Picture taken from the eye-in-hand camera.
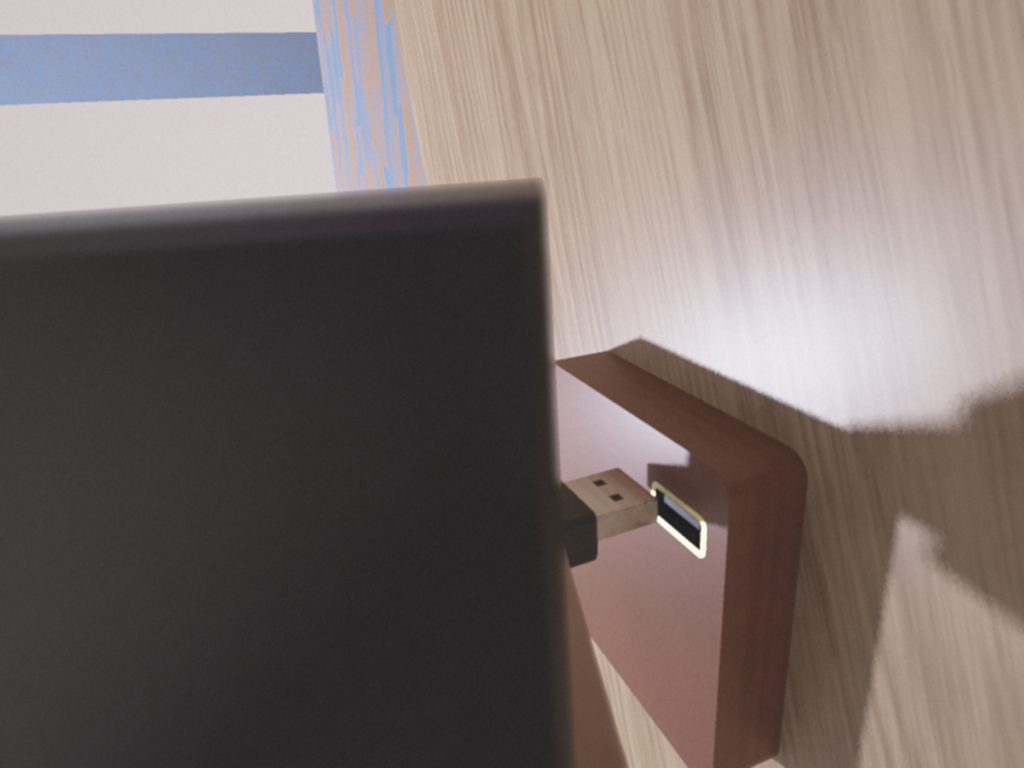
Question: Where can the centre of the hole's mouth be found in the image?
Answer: (677, 518)

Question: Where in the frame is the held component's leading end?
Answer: (637, 493)

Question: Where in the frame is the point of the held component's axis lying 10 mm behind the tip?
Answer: (584, 509)

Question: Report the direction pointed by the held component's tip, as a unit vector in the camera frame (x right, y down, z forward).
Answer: [0.92, -0.20, 0.34]

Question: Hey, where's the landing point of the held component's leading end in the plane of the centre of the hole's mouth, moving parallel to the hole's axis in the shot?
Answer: (654, 488)

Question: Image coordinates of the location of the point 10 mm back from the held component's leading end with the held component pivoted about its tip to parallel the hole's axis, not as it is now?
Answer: (584, 507)

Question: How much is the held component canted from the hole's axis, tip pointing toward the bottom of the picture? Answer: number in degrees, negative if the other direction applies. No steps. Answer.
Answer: -1

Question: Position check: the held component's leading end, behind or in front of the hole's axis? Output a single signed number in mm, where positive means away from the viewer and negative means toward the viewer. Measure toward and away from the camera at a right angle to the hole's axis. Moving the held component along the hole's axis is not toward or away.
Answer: 4.2

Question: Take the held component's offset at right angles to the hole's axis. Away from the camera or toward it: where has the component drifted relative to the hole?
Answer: Away from it

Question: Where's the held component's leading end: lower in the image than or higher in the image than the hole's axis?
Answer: higher

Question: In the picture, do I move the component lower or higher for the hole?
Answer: Move it lower in the picture.
